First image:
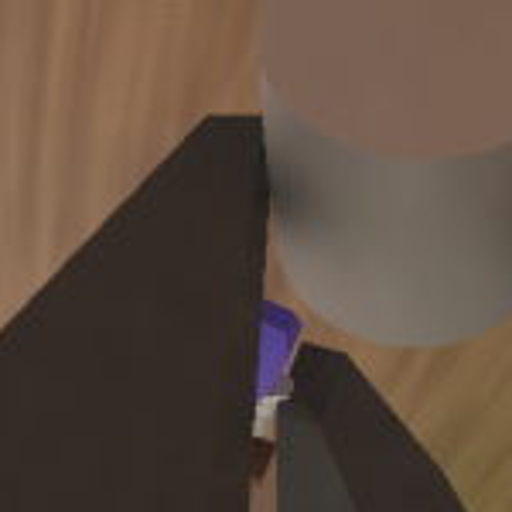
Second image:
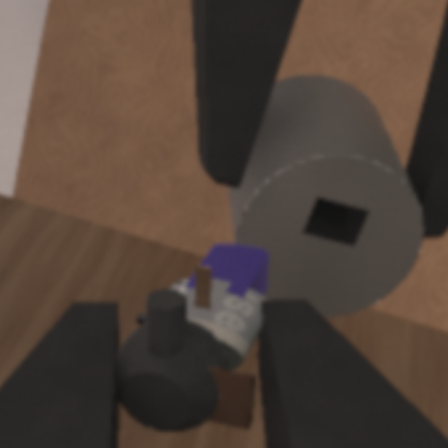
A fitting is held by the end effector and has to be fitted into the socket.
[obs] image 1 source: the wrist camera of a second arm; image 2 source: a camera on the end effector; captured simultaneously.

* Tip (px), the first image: (274, 315)
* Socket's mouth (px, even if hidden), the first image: (411, 253)
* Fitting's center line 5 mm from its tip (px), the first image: (263, 333)
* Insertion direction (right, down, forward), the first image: [0.00, -0.67, -0.75]
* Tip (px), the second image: (247, 255)
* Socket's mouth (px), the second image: (336, 222)
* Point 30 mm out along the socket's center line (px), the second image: (365, 325)
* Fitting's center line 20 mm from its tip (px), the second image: (208, 318)
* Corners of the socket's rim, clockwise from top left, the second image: (317, 196), (370, 210), (354, 246), (301, 233)
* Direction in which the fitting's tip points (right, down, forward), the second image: [0.36, -0.42, 0.83]
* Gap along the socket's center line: 15.8 mm
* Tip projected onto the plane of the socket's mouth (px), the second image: (240, 205)
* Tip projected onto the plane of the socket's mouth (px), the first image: (267, 243)

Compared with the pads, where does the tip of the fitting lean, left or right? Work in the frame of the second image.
Right

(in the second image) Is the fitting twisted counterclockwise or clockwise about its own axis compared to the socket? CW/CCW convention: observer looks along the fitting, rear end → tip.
Counterclockwise

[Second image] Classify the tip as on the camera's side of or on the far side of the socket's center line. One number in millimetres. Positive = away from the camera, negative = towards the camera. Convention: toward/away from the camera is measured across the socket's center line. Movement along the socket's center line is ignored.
-7.2

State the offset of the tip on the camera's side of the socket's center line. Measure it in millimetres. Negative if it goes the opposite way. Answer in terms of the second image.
7.2

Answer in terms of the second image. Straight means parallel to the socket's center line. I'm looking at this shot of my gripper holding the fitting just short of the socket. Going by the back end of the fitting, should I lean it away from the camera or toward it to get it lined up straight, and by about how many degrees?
Away from the camera, 10°

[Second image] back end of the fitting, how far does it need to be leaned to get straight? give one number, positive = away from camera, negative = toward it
+10°

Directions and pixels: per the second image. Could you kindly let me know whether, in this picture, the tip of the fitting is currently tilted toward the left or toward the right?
The tip is tilted toward the right.

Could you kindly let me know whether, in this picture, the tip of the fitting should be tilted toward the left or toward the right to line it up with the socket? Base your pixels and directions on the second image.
The tip should be tilted toward the left.
